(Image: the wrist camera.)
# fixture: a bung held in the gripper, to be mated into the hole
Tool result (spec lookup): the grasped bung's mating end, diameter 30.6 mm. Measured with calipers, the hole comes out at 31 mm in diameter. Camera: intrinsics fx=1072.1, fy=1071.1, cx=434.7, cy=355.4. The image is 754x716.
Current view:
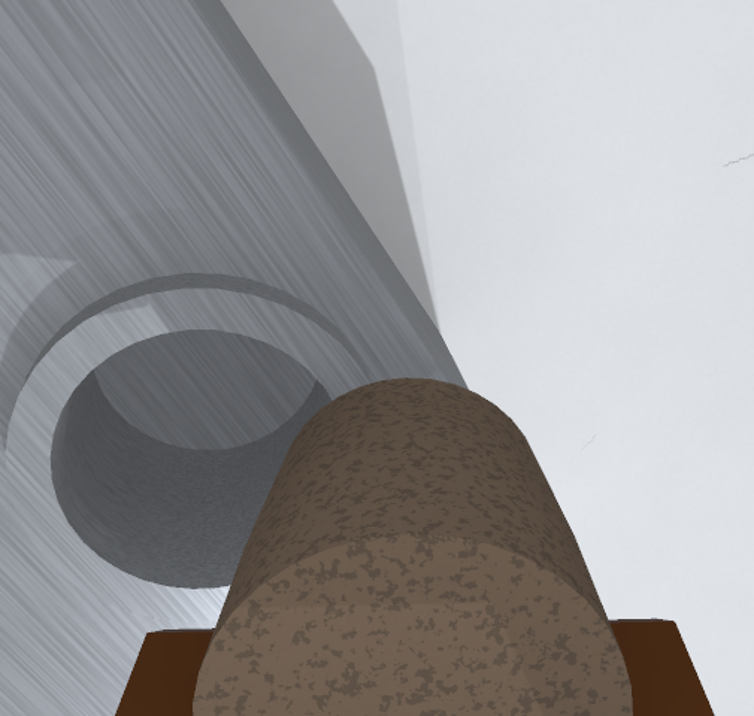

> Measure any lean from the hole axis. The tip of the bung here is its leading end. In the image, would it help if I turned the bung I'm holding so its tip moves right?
No
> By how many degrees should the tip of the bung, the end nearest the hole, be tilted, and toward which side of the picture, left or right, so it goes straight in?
8° to the left
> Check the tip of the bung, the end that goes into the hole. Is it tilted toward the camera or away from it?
Away from it
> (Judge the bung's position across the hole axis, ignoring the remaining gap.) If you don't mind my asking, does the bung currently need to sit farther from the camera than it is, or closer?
closer
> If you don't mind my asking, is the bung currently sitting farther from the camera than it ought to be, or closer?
farther
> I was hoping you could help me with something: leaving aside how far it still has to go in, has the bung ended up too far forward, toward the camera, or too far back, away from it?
back
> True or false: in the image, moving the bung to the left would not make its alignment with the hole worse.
True
